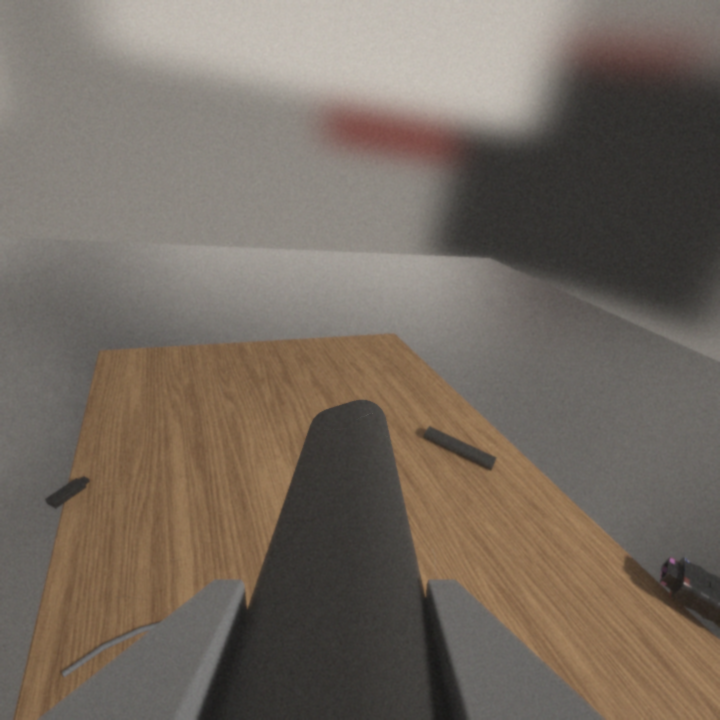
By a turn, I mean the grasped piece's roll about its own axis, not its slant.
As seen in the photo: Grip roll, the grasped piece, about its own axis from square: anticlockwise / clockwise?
Anticlockwise
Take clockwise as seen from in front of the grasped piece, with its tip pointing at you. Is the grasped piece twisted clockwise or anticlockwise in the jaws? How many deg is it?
18° clockwise
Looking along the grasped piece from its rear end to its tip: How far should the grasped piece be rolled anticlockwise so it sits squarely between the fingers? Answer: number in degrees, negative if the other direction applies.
-18
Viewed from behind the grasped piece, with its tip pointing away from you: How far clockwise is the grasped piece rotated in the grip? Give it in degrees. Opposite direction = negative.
-18
